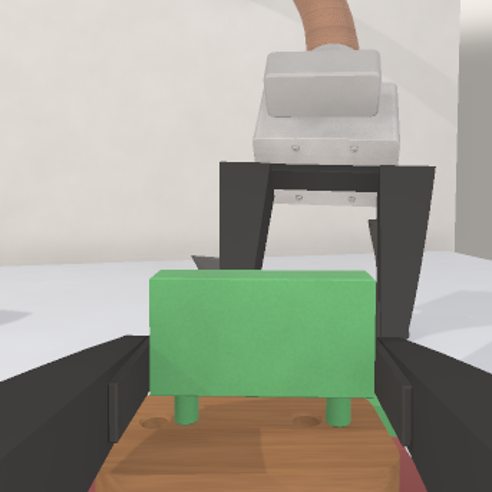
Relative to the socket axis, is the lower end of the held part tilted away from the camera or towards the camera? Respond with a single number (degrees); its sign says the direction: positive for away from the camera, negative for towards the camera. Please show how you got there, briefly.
Lower end at (261, 421)
30 mm back along its center line: (262, 313)
If it were straight, that would be at (262, 313)
The difference has a component of 0.0 px towards the camera
At about 0.95 px/mm, that's 0.0 / 0.95 = 0.0 mm
Its rear end leans asin(0.0 / 30) = 0° that way
So: 0
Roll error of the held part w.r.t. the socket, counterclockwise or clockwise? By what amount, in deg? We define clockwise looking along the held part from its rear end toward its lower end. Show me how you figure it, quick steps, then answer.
Across its lower end, its midline runs from (174, 420) to (349, 423)
Matched to the socket, that would run from (174, 423) to (348, 420)
So it's rolled about 3° clockwise
So: Clockwise, 3°
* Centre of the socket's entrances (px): (231, 420)
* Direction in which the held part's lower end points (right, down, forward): [0.00, 1.00, 0.06]
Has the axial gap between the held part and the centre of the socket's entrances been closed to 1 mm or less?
Yes
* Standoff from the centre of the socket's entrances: 0.1 mm
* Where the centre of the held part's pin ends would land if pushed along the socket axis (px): (261, 422)
